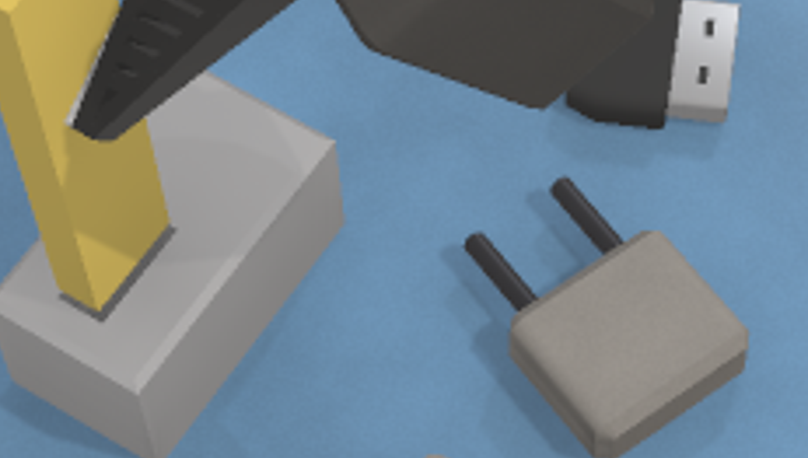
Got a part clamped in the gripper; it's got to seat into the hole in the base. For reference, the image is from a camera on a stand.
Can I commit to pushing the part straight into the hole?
Yes. It's lined up and straight, so slide it straight in.
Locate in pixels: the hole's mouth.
[117, 263]
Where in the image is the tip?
[114, 255]
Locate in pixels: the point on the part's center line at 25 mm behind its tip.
[92, 177]
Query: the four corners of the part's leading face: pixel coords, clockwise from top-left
[130, 200], [170, 222], [98, 311], [57, 288]
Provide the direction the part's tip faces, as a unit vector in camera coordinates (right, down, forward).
[-0.03, 0.51, 0.86]
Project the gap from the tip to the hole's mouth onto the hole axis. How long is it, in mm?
3.1 mm
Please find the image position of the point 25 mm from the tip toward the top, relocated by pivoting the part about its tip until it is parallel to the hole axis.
[93, 178]
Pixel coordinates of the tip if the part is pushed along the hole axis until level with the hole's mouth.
[117, 264]
